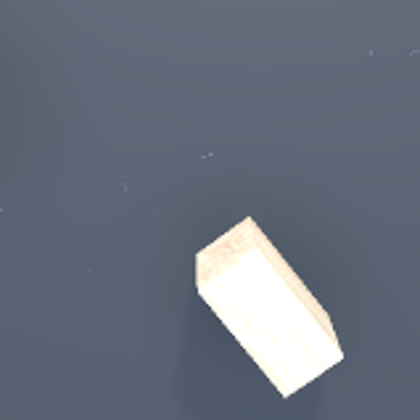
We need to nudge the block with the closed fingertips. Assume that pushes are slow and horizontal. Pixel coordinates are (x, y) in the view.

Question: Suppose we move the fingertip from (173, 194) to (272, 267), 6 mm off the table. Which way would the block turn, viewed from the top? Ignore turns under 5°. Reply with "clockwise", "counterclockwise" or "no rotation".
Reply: clockwise
